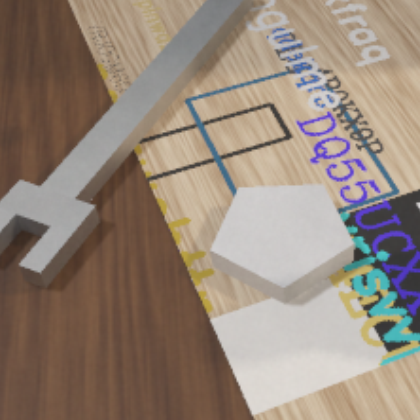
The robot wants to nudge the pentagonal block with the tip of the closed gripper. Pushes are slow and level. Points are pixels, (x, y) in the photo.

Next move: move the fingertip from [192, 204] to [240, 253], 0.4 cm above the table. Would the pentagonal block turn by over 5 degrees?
Yes.
